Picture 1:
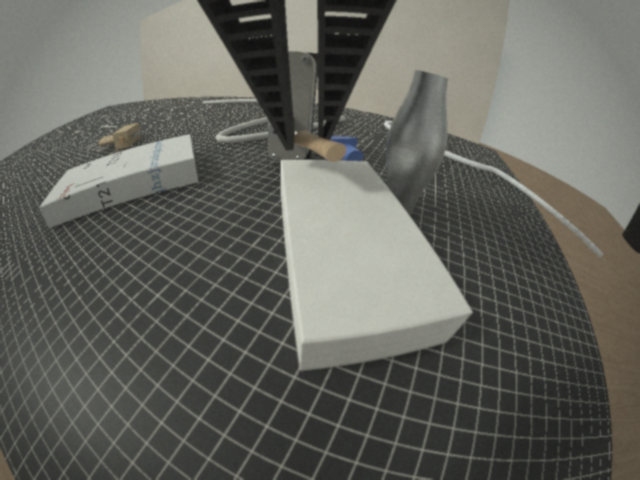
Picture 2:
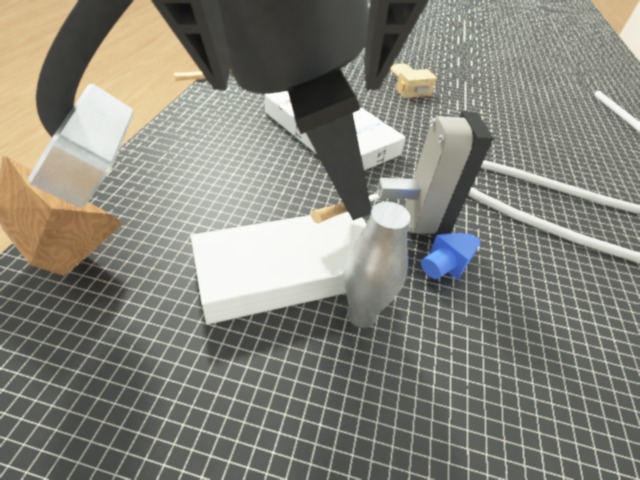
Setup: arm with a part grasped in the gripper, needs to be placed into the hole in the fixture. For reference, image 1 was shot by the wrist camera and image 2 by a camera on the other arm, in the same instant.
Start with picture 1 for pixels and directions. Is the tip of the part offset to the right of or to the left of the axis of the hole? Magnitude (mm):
right, 9.7 mm

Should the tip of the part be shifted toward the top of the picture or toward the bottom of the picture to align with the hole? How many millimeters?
down, 0.1 mm

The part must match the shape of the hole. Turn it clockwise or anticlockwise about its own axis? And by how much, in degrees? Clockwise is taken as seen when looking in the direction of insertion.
Unclear from this view: somewhere between 40.0° clockwise and 7.0° clockwise. A closer look or another angle would help.

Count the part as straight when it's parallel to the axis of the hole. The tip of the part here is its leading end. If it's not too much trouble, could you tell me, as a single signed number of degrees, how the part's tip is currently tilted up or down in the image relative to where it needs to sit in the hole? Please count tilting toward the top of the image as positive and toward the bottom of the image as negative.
-3.7°

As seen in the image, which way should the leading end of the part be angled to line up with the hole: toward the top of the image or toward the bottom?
top

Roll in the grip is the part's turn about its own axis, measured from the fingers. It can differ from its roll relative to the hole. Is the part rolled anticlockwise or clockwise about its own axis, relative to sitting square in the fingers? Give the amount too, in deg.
Can't tell exactly from this view: somewhere between 5.0° clockwise and 28.0° anticlockwise. I'd look again from closer, or from another side.

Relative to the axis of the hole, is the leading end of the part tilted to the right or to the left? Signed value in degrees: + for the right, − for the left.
-33.9

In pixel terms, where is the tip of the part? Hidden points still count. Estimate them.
(291, 133)

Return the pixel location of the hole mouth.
(276, 132)

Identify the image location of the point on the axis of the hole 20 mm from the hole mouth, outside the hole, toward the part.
(267, 141)

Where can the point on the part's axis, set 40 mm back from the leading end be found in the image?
(324, 147)

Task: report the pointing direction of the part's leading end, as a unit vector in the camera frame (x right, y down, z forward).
[-0.47, -0.51, 0.72]

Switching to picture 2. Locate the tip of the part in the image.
(376, 196)

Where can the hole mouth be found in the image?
(379, 188)

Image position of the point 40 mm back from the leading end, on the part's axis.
(329, 212)

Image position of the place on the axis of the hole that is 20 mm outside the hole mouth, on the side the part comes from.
(350, 187)

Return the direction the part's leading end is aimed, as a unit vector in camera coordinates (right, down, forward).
[0.78, -0.30, 0.54]

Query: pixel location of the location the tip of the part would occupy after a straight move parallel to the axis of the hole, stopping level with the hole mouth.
(382, 196)

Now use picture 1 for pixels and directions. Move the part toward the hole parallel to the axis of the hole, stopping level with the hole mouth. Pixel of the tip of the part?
(292, 131)
